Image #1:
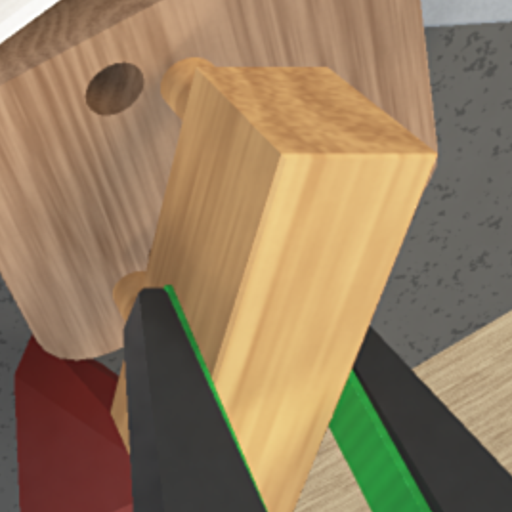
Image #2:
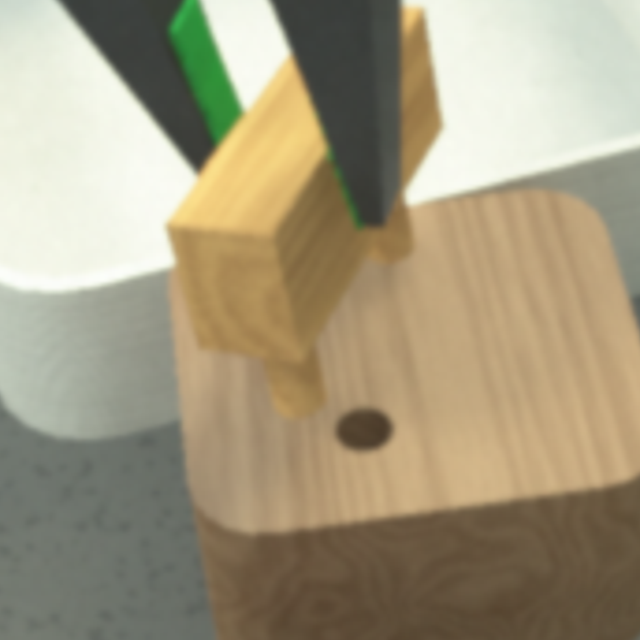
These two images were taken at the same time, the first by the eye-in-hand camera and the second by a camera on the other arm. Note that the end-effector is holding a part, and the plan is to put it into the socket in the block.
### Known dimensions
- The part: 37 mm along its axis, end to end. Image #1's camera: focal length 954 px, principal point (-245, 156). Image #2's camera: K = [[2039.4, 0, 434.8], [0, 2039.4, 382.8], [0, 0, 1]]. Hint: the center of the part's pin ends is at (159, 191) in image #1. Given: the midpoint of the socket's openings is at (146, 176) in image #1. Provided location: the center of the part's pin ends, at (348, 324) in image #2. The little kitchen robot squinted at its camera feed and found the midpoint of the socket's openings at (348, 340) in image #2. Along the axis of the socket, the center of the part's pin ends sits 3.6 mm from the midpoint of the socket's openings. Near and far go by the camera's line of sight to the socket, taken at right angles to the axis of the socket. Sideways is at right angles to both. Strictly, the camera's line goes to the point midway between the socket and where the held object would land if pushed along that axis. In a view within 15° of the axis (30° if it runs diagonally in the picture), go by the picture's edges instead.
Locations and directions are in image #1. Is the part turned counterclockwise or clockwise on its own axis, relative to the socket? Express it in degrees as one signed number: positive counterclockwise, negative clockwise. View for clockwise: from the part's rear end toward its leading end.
-29
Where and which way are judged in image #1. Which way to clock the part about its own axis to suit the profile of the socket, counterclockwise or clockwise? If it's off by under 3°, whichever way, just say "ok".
Counterclockwise
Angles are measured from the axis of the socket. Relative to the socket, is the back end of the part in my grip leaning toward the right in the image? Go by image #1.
No
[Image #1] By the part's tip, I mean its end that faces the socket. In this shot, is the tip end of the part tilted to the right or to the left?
It's tilted to the right.
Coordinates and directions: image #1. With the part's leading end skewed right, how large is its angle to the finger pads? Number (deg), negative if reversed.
0
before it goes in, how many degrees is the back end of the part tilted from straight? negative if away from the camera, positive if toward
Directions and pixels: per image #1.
+9°
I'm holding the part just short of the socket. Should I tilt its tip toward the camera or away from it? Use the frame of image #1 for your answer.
Toward the camera.
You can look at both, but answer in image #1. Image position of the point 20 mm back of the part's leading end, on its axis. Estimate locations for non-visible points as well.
(219, 275)
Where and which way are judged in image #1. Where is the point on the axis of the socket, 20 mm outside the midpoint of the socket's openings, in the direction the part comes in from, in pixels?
(221, 264)
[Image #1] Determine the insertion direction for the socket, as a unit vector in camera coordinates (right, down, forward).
[-0.15, -0.55, 0.82]
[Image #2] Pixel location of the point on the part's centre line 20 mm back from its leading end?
(323, 211)
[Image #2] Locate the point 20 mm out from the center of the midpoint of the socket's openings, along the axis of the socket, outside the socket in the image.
(340, 239)
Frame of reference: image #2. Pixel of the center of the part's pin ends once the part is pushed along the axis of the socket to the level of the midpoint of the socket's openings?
(349, 341)
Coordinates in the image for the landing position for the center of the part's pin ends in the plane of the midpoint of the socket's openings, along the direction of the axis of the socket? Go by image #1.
(147, 176)
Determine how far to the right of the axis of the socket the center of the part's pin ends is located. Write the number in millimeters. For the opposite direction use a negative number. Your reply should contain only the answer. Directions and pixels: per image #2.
0.2
